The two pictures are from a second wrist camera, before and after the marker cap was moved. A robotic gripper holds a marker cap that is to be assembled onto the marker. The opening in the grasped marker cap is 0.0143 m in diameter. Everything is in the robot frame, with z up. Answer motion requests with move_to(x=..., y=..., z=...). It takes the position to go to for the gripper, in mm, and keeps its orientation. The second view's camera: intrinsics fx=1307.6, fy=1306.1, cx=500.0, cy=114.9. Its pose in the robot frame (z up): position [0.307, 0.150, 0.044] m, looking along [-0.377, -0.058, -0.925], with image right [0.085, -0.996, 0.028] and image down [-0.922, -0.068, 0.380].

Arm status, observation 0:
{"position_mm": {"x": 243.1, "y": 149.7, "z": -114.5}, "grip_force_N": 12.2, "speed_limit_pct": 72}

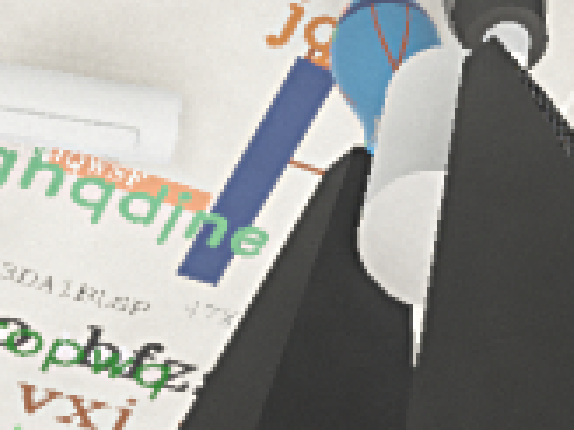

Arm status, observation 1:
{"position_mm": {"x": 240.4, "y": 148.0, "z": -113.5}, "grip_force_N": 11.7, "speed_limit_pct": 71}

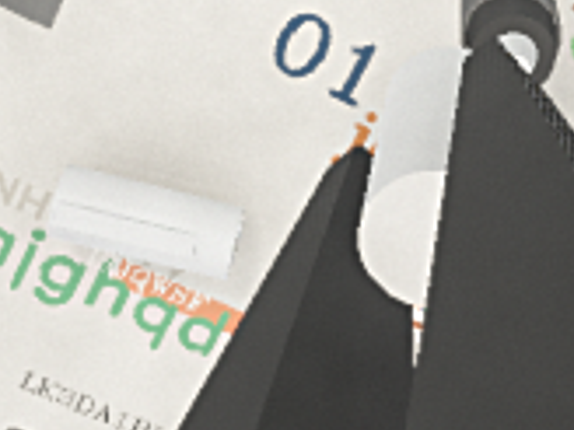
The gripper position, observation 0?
{"x": 243.1, "y": 149.7, "z": -114.5}
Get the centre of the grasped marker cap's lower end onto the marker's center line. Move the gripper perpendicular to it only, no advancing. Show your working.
Now at {"x": 240.4, "y": 148.0, "z": -113.5}
Move by {"x": 4.8, "y": -9.1, "z": 0.0}
x: 240.4 + 4.8 = 245.2
y: 148.0 - 9.1 = 138.9
z: -113.5 + 0.0 = -113.5
Answer: move_to(x=245.2, y=138.9, z=-113.5)
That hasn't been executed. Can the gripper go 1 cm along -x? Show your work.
Now at {"x": 240.4, "y": 148.0, "z": -113.5}
Move by {"x": -10.0, "y": 0.0, "z": 0.0}
x: 240.4 - 10.0 = 230.4
y: 148.0 + 0.0 = 148.0
z: -113.5 + 0.0 = -113.5
Answer: move_to(x=230.4, y=148.0, z=-113.5)
